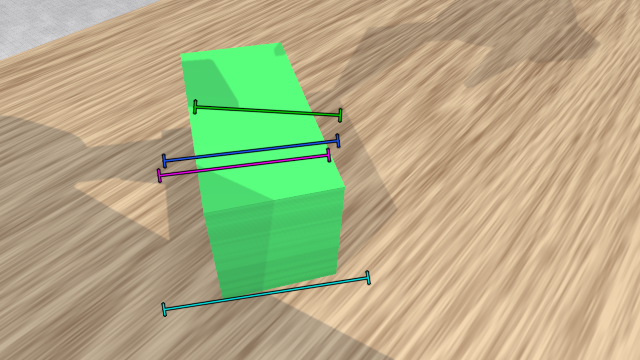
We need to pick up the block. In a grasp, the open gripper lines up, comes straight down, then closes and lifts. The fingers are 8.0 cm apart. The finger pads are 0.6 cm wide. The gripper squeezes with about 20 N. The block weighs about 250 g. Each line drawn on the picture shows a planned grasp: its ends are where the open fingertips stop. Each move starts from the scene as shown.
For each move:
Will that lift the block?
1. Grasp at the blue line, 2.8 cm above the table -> Yes.
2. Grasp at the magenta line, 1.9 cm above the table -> Yes.
